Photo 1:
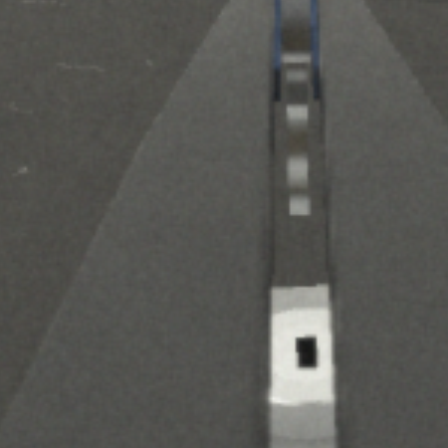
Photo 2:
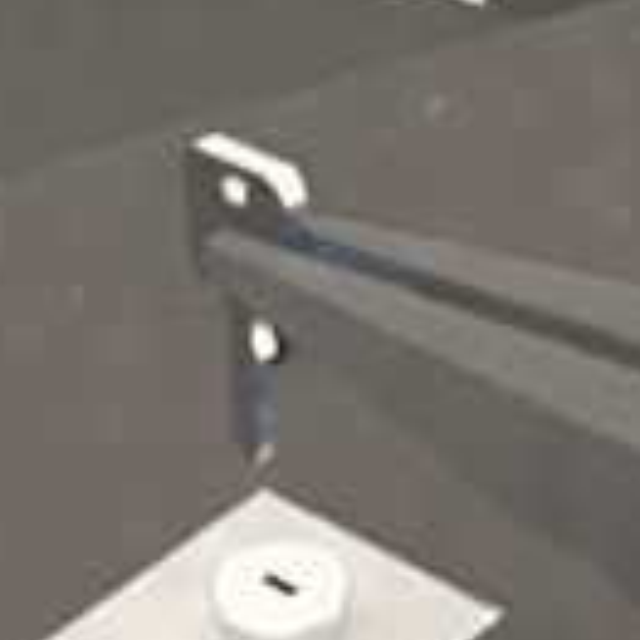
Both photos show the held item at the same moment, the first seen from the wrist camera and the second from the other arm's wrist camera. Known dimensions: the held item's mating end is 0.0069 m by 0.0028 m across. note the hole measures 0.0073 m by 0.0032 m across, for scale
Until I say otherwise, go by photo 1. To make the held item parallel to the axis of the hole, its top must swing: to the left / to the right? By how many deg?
Left, 2°

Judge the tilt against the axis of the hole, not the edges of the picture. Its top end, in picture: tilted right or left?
right

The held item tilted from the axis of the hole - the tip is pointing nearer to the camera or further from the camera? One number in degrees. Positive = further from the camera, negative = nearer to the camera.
0

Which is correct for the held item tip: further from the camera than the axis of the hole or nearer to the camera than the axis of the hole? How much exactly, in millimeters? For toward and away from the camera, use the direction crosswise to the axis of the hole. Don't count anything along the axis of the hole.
Further, 3 mm

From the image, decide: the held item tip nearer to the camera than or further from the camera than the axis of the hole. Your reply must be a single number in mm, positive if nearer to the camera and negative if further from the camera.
-3

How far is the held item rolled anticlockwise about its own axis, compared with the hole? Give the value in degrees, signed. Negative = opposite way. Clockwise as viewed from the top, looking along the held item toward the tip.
-2
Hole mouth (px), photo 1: (307, 352)
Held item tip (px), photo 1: (299, 210)
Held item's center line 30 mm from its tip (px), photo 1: (295, 20)
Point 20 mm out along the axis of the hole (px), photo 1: (300, 237)
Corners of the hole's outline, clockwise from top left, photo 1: (295, 337), (316, 336), (318, 368), (297, 369)
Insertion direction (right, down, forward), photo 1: [0.05, 0.94, 0.35]
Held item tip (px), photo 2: (257, 458)
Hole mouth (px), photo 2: (280, 585)
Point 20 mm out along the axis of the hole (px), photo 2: (273, 480)
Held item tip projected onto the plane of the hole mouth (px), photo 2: (266, 576)
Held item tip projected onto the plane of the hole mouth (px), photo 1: (306, 338)

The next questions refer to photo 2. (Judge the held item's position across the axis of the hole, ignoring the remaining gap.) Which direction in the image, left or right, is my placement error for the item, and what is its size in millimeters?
Left, 2 mm
